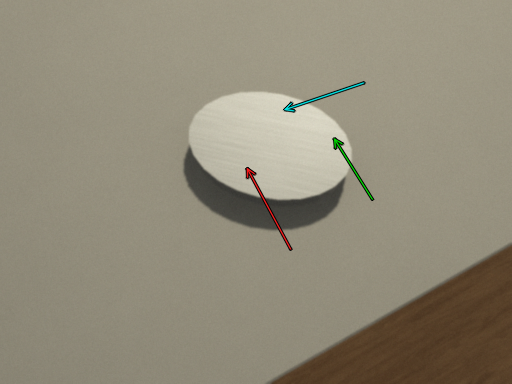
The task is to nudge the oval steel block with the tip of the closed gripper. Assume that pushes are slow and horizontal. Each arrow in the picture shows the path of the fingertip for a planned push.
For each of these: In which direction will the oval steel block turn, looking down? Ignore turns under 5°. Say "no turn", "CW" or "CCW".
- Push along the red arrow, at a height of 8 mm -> CW
